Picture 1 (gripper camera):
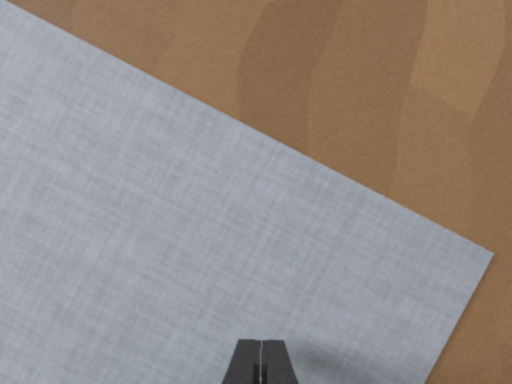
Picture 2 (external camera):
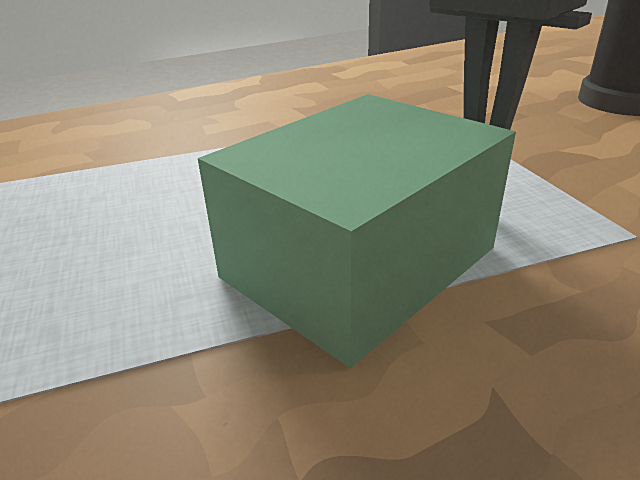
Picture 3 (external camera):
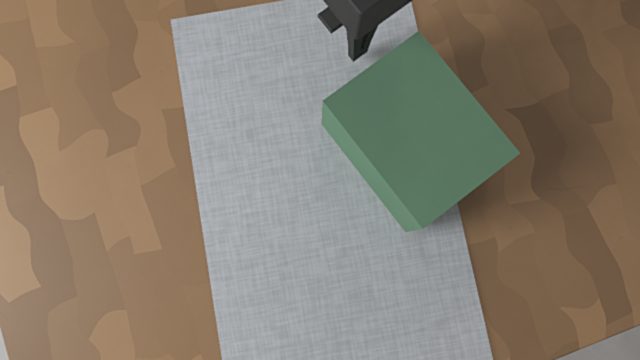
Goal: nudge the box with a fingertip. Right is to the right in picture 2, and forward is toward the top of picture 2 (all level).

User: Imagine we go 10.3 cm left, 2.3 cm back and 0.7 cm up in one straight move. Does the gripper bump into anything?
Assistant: Yes
